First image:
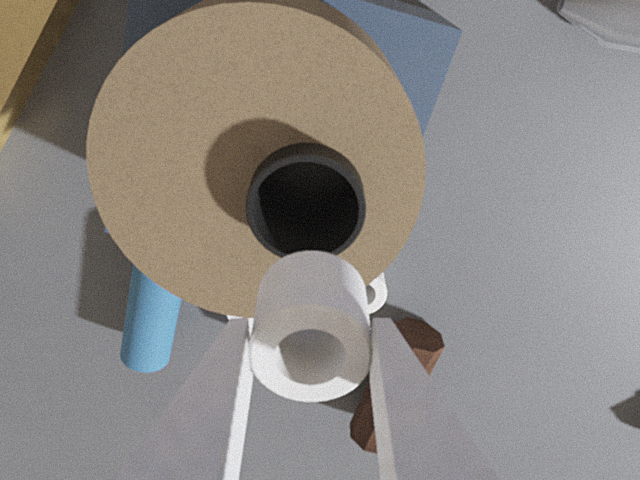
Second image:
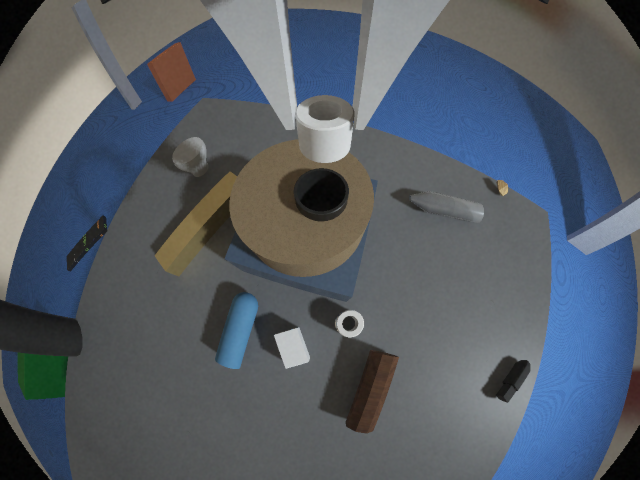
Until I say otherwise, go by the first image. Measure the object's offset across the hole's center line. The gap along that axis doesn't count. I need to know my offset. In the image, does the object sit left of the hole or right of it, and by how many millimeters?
Right of it, 1.9 mm
